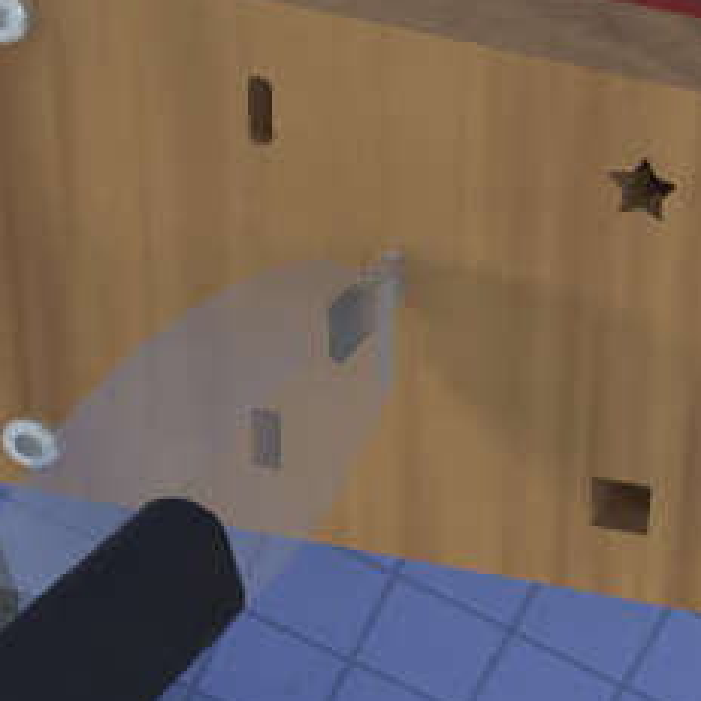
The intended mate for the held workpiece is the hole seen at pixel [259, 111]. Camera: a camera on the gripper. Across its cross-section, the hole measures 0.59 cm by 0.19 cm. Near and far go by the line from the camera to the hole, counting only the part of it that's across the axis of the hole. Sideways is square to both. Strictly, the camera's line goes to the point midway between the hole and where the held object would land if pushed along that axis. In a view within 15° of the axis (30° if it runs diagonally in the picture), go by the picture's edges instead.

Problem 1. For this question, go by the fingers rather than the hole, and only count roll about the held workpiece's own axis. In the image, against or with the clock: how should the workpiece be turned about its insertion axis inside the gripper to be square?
against the clock
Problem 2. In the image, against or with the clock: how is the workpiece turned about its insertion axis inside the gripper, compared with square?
with the clock
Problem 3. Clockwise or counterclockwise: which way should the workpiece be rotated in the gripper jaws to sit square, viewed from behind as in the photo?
Counterclockwise
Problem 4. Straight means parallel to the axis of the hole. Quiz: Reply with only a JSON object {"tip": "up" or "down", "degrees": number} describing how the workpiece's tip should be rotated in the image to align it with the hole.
{"tip": "down", "degrees": 3.7}
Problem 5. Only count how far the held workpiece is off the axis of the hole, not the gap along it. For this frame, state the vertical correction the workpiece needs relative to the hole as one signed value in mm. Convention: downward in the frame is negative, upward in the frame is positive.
+16.5 mm
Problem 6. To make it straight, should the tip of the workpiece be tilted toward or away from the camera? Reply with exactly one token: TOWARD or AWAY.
AWAY
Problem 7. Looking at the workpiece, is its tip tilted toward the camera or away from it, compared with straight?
toward
